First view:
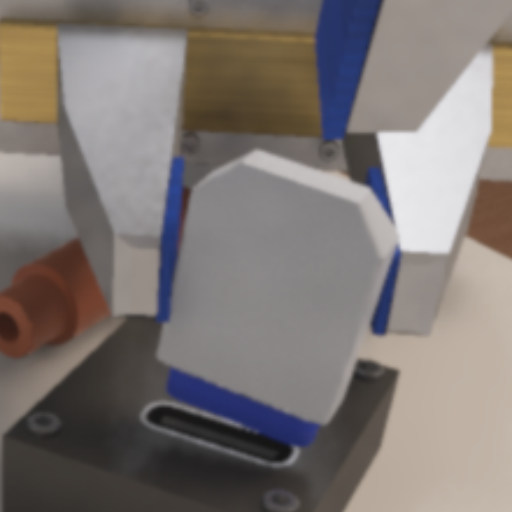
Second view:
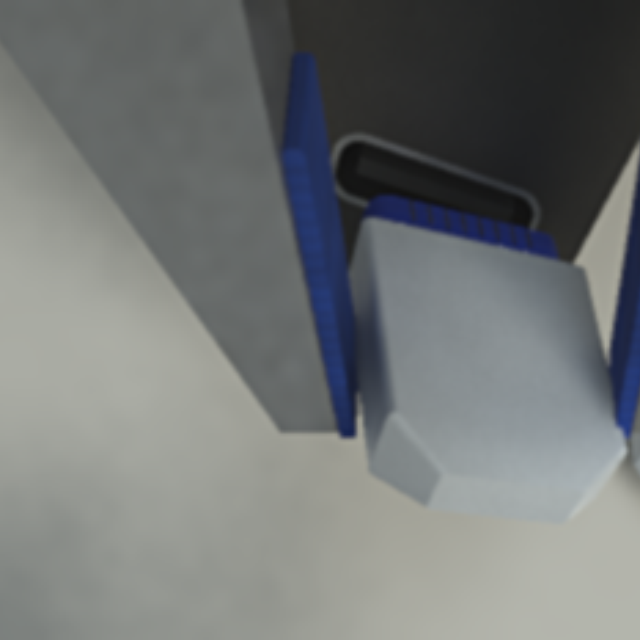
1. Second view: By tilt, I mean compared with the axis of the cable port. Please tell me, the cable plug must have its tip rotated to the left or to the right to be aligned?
To the right.
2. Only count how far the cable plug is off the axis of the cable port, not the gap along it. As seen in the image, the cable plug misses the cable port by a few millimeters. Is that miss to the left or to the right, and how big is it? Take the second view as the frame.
To the right, 3.1 mm
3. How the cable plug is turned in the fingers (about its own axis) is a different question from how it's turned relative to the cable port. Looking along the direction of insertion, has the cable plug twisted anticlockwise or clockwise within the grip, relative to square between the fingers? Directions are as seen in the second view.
clockwise
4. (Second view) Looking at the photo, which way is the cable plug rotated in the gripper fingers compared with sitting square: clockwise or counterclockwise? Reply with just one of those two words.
clockwise
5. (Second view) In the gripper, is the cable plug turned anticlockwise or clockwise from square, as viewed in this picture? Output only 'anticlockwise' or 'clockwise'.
clockwise
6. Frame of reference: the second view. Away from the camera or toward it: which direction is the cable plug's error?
Away from the camera.
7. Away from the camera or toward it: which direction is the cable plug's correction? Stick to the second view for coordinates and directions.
Toward the camera.
